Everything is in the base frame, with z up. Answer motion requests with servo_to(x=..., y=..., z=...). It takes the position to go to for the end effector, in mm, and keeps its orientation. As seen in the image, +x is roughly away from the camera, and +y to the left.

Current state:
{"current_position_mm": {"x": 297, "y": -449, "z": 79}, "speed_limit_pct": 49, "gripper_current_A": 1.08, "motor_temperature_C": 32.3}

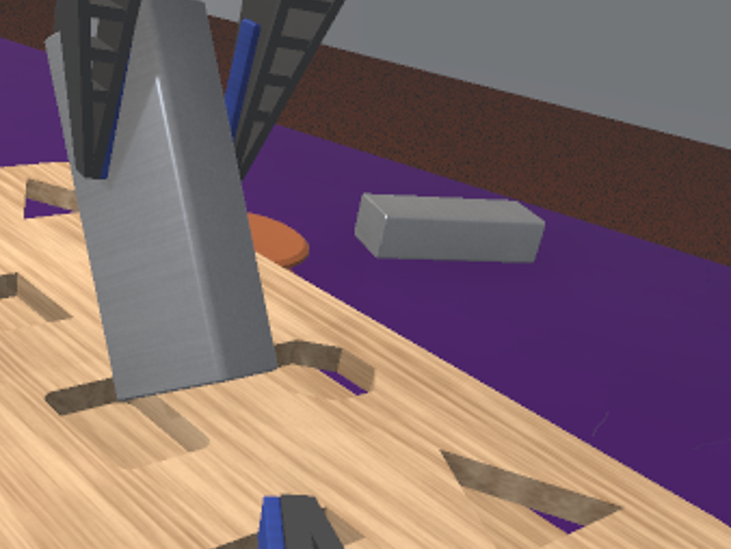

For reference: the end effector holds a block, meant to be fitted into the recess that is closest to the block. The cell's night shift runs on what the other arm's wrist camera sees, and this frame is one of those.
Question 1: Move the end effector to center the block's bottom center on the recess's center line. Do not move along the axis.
servo_to(x=296, y=-437, z=79)
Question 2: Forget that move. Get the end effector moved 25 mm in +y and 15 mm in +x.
servo_to(x=312, y=-424, z=79)
